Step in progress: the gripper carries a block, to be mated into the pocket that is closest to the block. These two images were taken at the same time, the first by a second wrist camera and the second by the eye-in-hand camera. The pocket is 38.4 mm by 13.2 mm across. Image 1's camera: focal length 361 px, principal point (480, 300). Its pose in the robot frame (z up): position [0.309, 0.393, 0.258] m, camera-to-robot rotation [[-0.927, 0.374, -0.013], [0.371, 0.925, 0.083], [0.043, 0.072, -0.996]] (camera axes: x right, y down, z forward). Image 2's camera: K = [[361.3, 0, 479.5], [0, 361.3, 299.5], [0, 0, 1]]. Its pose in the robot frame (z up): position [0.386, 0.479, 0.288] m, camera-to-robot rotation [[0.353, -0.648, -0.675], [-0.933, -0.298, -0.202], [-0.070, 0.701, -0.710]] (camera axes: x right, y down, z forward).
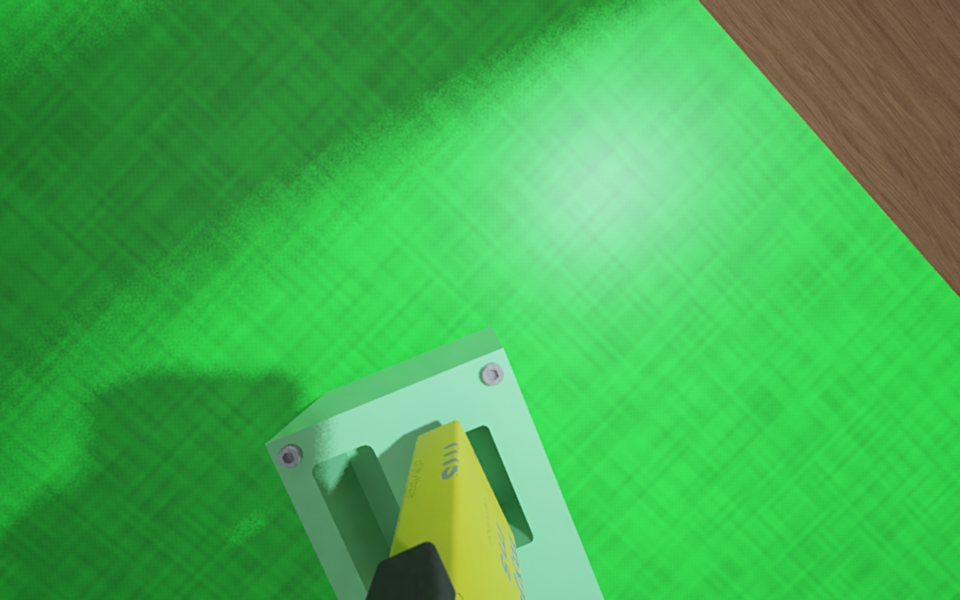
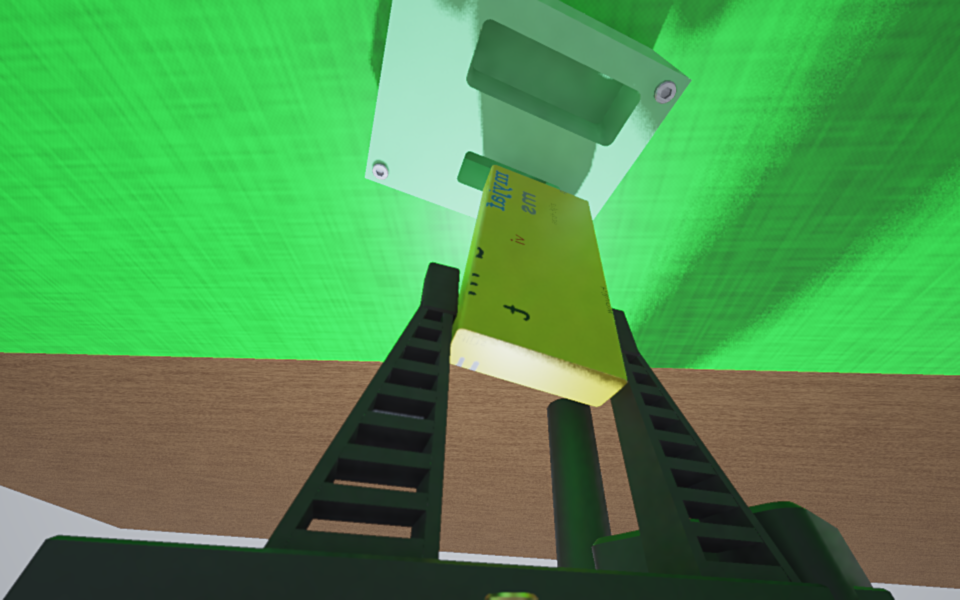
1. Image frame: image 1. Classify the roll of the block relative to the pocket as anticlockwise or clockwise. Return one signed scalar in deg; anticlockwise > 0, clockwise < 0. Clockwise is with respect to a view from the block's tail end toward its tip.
2
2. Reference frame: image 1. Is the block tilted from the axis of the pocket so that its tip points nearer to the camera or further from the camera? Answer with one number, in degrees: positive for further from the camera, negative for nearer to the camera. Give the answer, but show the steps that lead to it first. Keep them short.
If it were straight, the block would be seen about 32° from end-on
It's seen about 34° from end-on
Its tail end leans 34 - 32 = 2° further from the camera, so its tip points nearer to the camera
So: -2
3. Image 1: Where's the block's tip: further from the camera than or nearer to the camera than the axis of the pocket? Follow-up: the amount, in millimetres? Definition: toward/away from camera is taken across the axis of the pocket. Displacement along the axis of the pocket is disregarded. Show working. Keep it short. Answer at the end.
Image 1: tip at (466, 489), pocket at (490, 491)
Image 2: tip at (535, 197), pocket at (508, 184)
Let g be the gap along the axis, d the offset away from image 1's camera, and s the offset to the right in image 1
s ≈ -6.5 mm
In image 1 it looks -1.2 mm out along the axis: 0.53 g + 0.84 d + 0.04 s = -1.2
In image 2 it looks 4.3 mm out along the axis: 0.45 g - 0.58 d + 0.68 s = 4.3
Solving: g = 9.9 mm, d = -7.4 mm
So: 7.4 mm nearer
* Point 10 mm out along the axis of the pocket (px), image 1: (493, 514)
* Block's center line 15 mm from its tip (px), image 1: (467, 533)
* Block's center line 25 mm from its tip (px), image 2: (535, 236)
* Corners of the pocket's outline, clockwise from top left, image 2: (466, 149), (561, 187), (545, 215), (455, 181)
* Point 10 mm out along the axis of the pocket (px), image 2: (508, 197)
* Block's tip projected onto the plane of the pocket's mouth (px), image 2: (534, 184)
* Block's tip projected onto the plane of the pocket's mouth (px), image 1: (466, 468)
